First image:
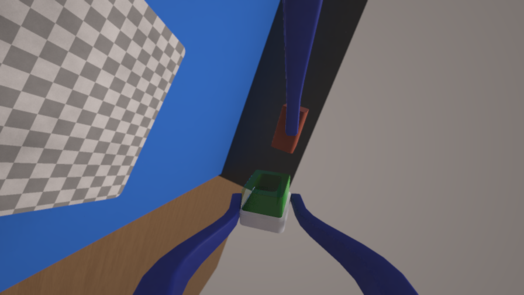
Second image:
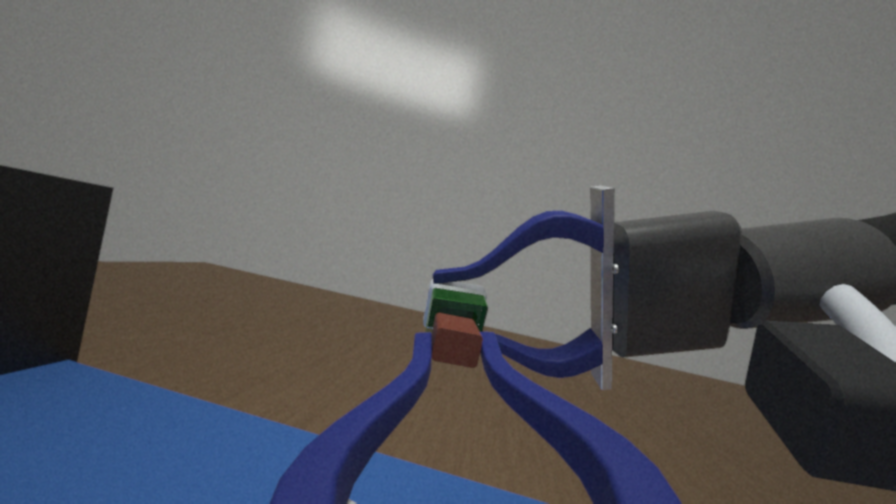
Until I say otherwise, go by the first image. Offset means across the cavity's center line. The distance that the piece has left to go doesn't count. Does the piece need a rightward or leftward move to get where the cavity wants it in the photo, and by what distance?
Leftward, 9 mm
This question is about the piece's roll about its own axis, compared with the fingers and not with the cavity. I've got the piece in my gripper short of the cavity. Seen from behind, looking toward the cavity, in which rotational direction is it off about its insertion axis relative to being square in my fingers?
Clockwise
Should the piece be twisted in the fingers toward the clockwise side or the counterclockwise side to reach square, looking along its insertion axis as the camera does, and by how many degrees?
the counterclockwise side, 11.7 degrees
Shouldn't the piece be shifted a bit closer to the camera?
Yes
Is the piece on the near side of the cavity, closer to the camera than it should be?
No
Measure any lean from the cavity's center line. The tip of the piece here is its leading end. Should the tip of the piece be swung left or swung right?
It should be swung right.
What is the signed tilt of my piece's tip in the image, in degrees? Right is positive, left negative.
-13.8°
